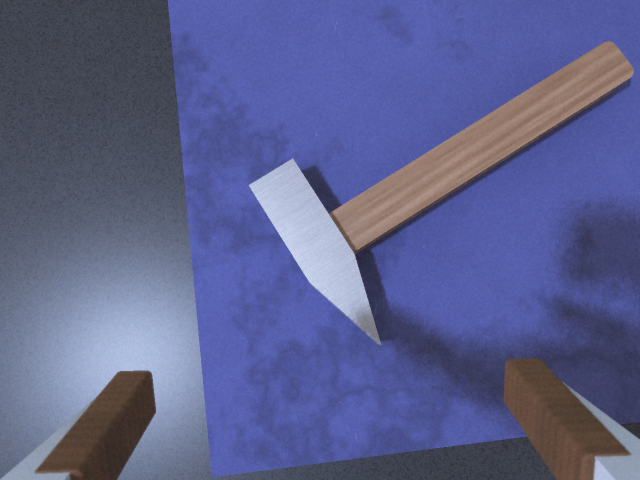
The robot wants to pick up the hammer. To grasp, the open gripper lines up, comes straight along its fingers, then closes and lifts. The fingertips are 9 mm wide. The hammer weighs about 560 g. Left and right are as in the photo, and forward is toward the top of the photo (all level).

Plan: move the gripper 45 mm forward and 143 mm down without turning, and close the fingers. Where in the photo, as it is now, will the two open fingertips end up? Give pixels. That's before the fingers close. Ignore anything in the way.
(248, 262) and (405, 256)

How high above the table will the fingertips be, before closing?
27 mm

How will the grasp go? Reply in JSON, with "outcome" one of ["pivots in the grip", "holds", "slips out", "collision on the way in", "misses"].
{"outcome": "slips out"}
